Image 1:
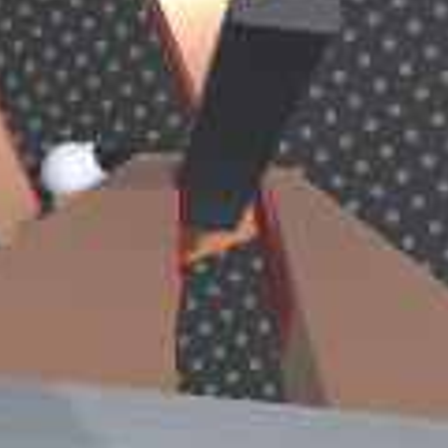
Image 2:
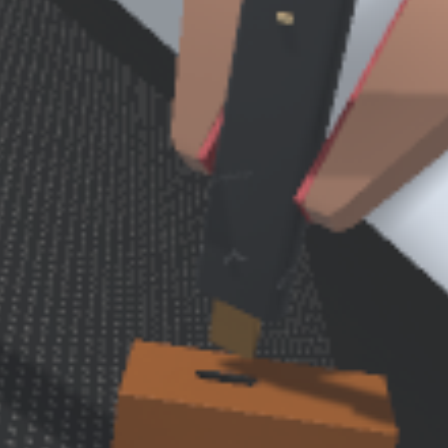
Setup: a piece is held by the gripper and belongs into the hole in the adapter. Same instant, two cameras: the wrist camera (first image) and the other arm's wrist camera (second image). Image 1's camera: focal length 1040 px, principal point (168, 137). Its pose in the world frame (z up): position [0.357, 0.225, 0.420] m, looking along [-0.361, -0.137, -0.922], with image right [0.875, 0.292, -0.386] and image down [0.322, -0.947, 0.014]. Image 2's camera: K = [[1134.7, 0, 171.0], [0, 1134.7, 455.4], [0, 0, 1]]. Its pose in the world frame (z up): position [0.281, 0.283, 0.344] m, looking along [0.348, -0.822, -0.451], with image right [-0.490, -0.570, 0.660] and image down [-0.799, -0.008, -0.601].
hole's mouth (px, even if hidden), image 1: (185, 209)
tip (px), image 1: (196, 228)
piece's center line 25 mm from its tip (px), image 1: (226, 155)
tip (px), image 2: (231, 346)
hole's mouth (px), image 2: (226, 377)
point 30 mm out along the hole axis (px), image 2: (286, 3)
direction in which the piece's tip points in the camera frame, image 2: [-0.12, 0.74, 0.67]
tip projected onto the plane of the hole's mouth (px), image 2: (227, 367)
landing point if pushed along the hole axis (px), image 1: (192, 229)

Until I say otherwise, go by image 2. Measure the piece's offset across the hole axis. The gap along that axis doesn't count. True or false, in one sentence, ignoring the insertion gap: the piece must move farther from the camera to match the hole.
False, it must not move farther from the camera.

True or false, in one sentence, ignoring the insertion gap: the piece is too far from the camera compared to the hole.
True, it is too far from the camera.

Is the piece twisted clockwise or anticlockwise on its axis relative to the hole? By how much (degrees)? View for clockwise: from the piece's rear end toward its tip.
28° clockwise

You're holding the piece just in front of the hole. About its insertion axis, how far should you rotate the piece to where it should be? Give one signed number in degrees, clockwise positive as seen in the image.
-28°

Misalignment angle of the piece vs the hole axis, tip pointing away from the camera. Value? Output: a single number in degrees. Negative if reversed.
15

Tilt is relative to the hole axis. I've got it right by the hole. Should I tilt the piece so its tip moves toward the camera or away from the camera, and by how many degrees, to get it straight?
Tip toward the camera, 15°

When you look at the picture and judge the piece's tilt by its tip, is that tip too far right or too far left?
The tip is too far left.

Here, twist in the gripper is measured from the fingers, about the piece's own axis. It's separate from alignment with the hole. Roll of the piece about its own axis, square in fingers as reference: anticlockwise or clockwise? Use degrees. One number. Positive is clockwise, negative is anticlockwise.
0

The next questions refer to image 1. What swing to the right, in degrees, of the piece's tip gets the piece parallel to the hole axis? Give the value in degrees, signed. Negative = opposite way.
-7

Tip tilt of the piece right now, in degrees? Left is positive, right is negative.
-7°

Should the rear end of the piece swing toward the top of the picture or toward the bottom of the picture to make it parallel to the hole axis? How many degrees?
14° down

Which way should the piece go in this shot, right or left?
It should go left.

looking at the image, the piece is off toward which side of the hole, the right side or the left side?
the right side
